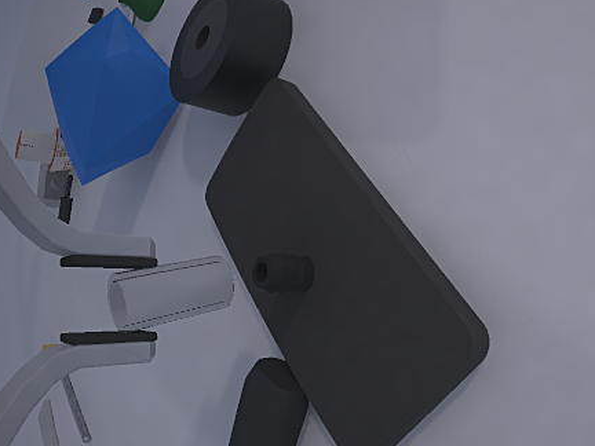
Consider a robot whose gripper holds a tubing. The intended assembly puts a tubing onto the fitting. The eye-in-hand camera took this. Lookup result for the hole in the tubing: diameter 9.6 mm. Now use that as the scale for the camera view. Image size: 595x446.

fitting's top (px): (261, 272)
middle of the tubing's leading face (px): (220, 281)
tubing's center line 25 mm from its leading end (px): (125, 302)
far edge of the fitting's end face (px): (252, 271)
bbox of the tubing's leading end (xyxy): [206, 255, 234, 308]
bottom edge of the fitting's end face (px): (260, 288)
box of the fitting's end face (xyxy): [252, 255, 270, 288]
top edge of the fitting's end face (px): (262, 255)
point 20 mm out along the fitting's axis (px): (183, 268)
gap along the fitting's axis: 4 mm
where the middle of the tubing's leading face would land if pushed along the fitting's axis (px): (232, 282)
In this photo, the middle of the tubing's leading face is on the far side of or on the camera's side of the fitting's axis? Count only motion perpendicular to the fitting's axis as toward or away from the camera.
far side
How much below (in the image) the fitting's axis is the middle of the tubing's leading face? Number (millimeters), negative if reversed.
3
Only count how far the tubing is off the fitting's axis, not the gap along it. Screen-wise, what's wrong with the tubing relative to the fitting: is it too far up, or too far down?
It's too far down on the screen.
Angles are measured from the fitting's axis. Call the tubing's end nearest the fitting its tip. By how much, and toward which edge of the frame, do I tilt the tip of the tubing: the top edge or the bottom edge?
11° toward the bottom edge
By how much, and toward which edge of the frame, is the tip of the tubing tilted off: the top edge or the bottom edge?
11° toward the top edge
